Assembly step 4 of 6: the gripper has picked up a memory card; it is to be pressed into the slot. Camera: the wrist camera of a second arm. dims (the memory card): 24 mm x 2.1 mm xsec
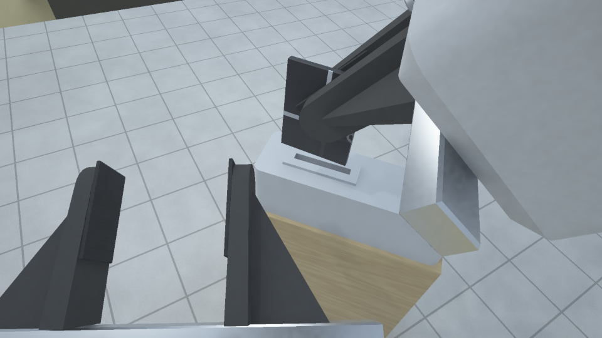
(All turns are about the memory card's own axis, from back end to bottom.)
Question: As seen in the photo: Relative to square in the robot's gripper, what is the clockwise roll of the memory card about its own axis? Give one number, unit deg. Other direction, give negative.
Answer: 7
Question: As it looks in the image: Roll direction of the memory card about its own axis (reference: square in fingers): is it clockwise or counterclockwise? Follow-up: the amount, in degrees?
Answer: clockwise, 7°
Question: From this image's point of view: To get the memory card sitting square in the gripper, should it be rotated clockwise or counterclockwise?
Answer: counterclockwise
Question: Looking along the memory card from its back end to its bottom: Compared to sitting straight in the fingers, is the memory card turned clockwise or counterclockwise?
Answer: clockwise
